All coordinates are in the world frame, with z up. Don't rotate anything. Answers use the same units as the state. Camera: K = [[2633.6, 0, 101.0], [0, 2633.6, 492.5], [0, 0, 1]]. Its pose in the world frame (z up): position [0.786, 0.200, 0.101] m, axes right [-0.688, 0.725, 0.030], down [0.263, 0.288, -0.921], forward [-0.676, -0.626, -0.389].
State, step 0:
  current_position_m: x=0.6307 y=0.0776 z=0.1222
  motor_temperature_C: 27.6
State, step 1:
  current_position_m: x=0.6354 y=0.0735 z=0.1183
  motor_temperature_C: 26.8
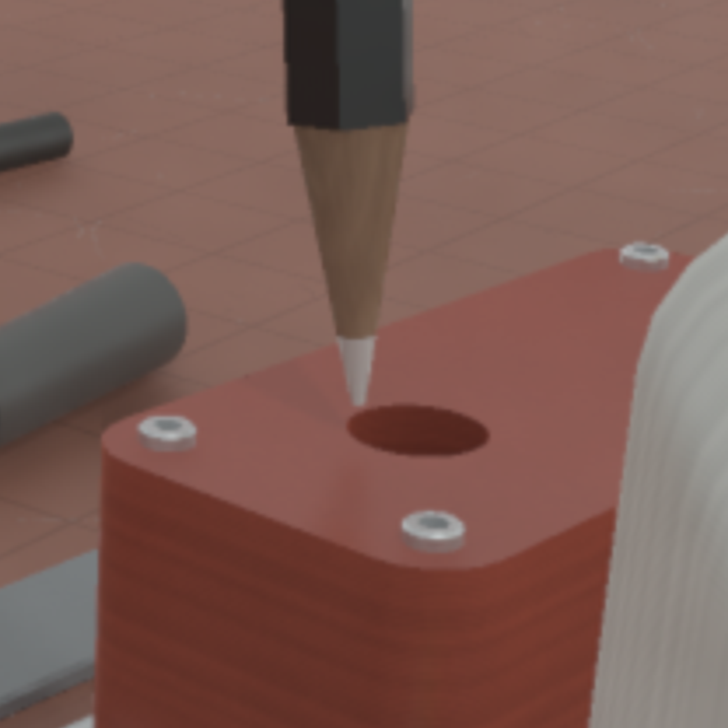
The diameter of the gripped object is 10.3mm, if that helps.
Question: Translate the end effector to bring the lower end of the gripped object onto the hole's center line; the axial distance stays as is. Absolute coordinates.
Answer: x=0.6306 y=0.0759 z=0.1183
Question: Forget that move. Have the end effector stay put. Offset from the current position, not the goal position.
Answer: x=0.0000 y=0.0000 z=0.0000
